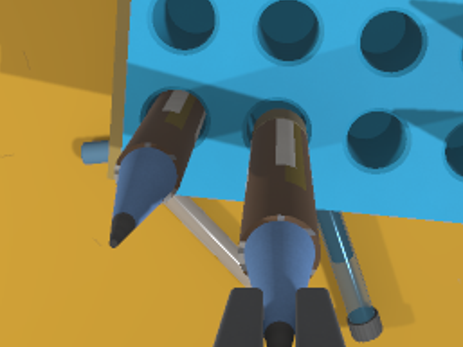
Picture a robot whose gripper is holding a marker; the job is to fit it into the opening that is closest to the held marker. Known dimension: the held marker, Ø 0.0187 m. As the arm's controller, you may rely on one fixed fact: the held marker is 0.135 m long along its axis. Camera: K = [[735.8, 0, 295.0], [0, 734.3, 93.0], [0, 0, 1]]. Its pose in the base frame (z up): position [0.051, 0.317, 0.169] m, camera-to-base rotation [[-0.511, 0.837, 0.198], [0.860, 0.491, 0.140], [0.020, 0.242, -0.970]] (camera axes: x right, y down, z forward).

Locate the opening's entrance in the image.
(276, 131)

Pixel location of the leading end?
(279, 133)

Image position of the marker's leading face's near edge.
(279, 110)

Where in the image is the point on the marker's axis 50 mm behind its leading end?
(279, 186)

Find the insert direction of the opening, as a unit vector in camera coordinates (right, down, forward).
[-0.02, -0.24, 0.97]

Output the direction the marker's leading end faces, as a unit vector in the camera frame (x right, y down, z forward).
[-0.02, -0.24, 0.97]

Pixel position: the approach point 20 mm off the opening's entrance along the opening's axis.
(276, 148)

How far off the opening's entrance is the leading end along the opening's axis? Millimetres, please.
4.0 mm

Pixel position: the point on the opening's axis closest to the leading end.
(276, 134)

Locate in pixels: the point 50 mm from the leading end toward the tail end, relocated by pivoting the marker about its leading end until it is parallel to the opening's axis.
(279, 186)

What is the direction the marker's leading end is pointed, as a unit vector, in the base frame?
[0.00, 0.00, -1.00]

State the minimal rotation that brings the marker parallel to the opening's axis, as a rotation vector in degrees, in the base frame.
[0, 0, 0]

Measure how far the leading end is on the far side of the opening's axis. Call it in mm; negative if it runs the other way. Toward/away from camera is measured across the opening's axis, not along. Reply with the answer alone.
-0.3

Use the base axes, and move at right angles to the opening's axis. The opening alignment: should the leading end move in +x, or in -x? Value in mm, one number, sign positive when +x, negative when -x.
0.7

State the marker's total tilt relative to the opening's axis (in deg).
0 degrees
